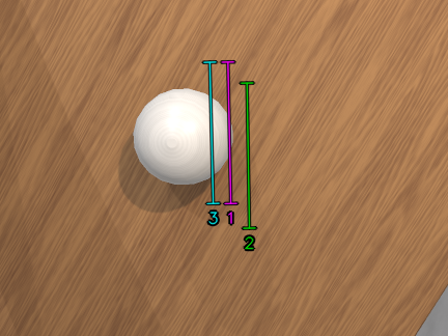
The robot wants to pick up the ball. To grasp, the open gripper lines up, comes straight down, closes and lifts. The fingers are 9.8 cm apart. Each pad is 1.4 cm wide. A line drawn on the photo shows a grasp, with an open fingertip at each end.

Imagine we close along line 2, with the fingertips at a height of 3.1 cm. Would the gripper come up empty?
Yes
